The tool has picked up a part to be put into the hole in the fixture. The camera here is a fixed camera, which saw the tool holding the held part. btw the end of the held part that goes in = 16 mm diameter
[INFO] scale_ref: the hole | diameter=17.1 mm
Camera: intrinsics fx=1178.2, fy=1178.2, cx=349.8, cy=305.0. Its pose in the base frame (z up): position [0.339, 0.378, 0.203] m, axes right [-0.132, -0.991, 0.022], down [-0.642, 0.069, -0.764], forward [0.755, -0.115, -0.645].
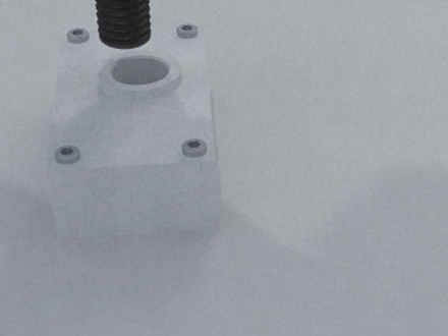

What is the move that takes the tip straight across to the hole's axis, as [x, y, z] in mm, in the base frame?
[-3.4, -3.4, 0.0]
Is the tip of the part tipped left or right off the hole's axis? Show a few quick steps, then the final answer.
Tip at (125, 37)
10 mm back along its center line: (122, 6)
If it were straight, that would be at (121, 5)
The difference has a component of 1.2 px right
At about 3.47 px/mm, that's 1.2 / 3.47 = 0.3 mm
Its tail end leans asin(0.3 / 10) = 2° that way, so its tip points left
Final answer: Left
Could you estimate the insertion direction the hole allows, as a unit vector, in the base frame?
[0.00, 0.00, -1.00]
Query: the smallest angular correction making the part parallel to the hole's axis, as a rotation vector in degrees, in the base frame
[-2, 2, 0]
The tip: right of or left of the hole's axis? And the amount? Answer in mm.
3.2 mm left
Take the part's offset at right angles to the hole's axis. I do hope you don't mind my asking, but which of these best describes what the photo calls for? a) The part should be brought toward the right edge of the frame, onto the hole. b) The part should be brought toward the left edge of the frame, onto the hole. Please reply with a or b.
a
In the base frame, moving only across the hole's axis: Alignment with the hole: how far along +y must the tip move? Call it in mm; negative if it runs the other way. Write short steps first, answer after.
Move right ≈ 3.2 mm, along [0.06, -1.00, 0.00]
Move farther from the camera ≈ -3.6 mm, along [1.00, 0.06, 0.00]
y: 3.2 × -1.0 + -3.6 × 0.06 = -3.4 mm
Final answer: -3.4
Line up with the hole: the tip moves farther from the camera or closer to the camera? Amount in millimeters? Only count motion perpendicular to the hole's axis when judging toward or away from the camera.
3.6 mm closer
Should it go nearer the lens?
Yes
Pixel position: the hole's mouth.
(139, 69)
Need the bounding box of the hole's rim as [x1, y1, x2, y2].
[111, 56, 168, 83]
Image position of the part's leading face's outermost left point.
(100, 38)
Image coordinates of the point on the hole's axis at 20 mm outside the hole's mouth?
(133, 8)
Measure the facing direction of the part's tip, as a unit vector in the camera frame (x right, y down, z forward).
[-0.06, 0.75, 0.66]
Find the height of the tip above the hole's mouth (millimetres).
9.2
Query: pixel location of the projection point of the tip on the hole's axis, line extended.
(136, 42)
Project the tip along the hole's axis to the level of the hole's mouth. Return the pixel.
(128, 64)
